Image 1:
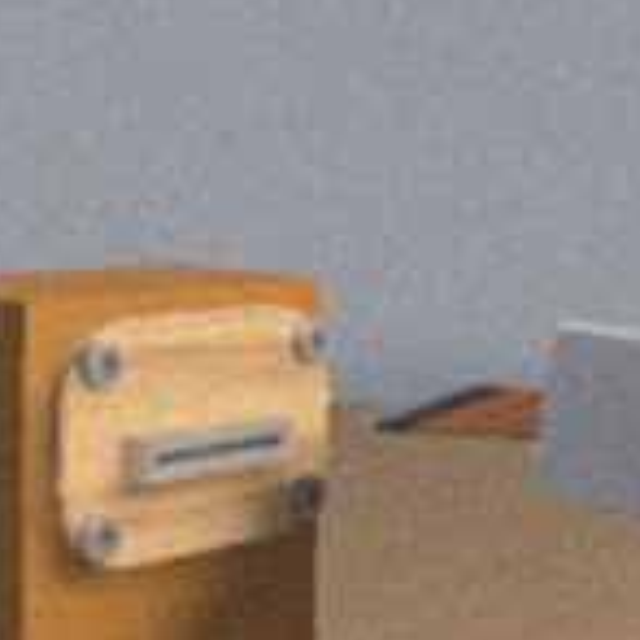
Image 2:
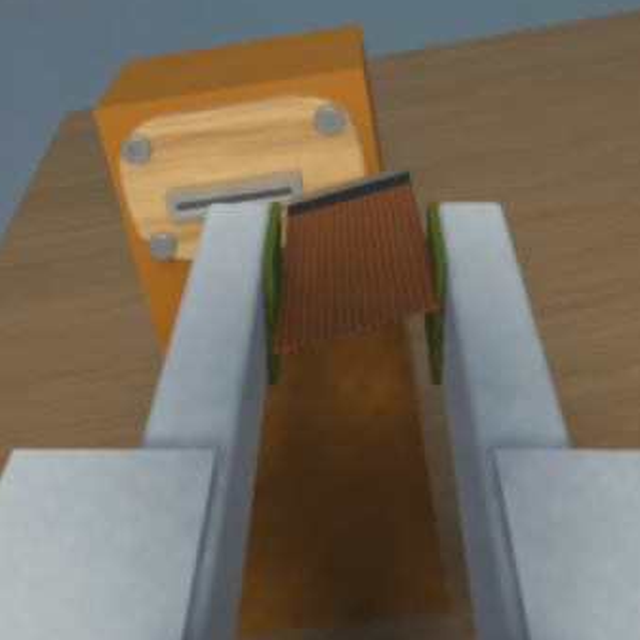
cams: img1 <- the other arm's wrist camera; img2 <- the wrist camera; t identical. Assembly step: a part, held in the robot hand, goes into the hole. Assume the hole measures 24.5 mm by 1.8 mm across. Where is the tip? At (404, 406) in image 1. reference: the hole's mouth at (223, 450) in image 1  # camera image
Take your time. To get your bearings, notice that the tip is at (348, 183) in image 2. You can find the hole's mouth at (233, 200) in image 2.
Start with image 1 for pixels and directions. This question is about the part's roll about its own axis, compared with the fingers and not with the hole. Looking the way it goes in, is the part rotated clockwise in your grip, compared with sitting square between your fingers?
No
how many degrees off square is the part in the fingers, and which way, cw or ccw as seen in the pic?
16° ccw
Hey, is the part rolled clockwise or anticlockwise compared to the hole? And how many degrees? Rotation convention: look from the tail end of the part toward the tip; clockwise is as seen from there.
anticlockwise, 7 degrees
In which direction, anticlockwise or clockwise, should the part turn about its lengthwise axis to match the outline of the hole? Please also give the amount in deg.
clockwise, 7 degrees
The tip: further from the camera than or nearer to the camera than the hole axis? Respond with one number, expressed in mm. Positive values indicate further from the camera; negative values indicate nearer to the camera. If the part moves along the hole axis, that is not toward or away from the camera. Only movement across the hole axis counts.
23
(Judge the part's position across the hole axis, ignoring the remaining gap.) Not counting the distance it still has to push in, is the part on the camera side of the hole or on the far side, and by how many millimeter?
On the far side, 23 mm.
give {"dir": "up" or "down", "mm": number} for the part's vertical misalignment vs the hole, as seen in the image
{"dir": "up", "mm": 10}
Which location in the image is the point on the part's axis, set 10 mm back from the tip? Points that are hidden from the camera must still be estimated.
(463, 409)
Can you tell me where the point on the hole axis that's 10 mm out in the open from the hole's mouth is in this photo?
(277, 461)
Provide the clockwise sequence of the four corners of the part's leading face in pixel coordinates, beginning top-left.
(351, 422), (453, 384), (453, 391), (352, 430)
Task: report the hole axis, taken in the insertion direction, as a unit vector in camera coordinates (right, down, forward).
[-0.70, -0.09, 0.71]
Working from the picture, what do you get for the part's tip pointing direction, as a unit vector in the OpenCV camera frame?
[-0.72, 0.00, 0.69]
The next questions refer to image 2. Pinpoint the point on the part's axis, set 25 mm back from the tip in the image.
(351, 232)
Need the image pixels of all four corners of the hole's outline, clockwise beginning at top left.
(174, 204), (291, 187), (293, 195), (176, 212)
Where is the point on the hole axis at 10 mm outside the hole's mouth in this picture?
(228, 222)
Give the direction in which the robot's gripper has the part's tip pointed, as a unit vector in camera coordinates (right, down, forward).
[-0.01, -0.32, 0.95]
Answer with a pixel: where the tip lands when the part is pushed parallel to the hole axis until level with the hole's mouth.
(348, 161)
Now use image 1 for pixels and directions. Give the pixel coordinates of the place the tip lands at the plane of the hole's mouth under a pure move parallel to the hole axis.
(344, 396)
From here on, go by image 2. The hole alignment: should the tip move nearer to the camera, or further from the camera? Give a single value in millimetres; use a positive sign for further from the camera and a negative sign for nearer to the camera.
12
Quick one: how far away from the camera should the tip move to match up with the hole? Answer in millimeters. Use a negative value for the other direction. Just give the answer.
12
